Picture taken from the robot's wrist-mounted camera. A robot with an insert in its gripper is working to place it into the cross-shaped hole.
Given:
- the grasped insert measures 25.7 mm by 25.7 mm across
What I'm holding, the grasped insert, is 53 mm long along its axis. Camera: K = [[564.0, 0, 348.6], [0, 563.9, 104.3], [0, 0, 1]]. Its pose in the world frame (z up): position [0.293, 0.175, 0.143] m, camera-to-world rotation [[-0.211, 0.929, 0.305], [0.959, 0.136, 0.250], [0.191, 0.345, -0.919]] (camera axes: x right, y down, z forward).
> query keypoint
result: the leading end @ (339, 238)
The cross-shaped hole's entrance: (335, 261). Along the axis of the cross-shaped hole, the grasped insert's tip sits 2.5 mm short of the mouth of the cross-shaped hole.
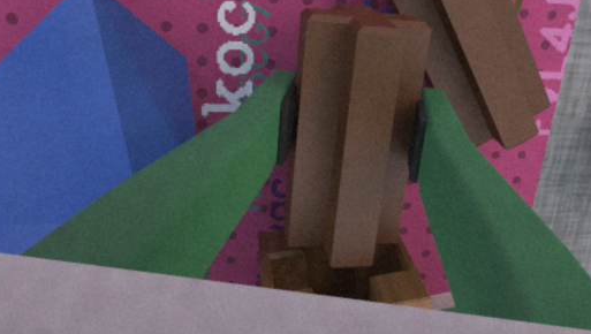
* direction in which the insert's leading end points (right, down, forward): [-0.11, 0.94, 0.33]

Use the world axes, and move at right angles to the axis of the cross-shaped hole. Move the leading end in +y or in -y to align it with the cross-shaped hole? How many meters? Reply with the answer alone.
0.002 m -y

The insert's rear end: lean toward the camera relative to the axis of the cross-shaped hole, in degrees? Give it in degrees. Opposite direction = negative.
-1

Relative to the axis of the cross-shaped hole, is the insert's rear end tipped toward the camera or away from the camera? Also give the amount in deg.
1 degree away
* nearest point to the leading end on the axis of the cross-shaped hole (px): (334, 252)

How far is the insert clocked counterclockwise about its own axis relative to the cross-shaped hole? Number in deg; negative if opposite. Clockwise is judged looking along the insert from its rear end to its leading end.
1

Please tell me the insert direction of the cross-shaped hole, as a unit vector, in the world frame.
[0.96, 0.28, 0.00]

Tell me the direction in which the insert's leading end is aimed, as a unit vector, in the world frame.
[0.99, 0.10, 0.00]
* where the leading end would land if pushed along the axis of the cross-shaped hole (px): (339, 246)
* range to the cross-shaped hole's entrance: 13.4 cm

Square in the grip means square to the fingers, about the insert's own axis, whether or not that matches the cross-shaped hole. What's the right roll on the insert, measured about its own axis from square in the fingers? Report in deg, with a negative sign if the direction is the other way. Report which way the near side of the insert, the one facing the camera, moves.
16
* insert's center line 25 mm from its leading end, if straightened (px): (331, 142)

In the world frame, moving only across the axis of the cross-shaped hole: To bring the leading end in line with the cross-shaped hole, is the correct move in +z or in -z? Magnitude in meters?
0.005 m +z

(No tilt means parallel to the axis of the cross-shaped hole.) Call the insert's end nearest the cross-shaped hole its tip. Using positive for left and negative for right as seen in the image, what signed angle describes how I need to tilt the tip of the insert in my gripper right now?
-10°
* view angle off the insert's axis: 58 degrees

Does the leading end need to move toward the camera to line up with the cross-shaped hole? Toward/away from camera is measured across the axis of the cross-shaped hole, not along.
yes

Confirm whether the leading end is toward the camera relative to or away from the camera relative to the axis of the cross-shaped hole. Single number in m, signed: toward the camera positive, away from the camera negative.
-0.006
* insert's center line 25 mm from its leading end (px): (350, 141)

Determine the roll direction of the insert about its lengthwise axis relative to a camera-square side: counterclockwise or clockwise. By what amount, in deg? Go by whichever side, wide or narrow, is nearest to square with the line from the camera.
15 degrees counterclockwise
